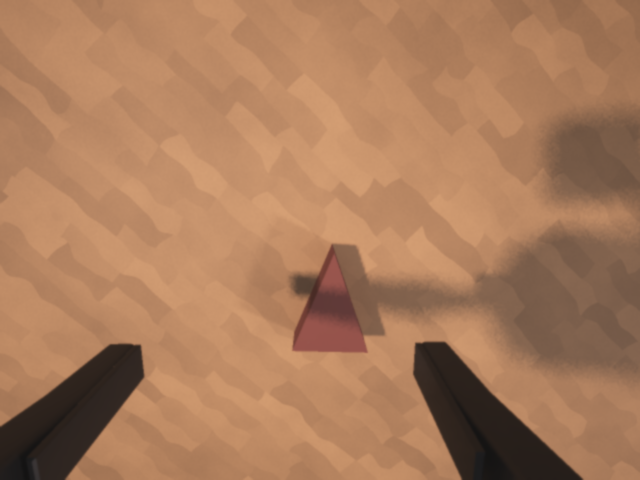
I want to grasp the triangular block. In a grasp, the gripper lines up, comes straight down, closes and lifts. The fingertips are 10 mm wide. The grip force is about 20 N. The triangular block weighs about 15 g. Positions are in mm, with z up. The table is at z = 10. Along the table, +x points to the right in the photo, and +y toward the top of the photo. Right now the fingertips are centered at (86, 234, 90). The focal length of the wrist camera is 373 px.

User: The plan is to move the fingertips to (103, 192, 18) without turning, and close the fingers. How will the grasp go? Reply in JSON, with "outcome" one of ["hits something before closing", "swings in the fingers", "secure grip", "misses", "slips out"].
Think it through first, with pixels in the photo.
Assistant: Open fingertips: (250, 358) and (404, 357)
Their height above the table: 8 mm
Way in: clear.
Between the pads: nothing. They close 4 mm to the side of it.
Answer: {"outcome": "misses"}

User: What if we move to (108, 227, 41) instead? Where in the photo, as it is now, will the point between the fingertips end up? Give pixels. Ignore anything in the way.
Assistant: (342, 311)

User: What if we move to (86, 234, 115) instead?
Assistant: (269, 419)

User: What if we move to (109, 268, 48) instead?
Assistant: (346, 217)

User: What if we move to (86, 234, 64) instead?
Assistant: (285, 320)

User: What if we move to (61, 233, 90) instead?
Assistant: (192, 362)

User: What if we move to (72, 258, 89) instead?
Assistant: (227, 276)

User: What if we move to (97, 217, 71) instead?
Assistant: (315, 375)

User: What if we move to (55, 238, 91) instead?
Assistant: (168, 348)
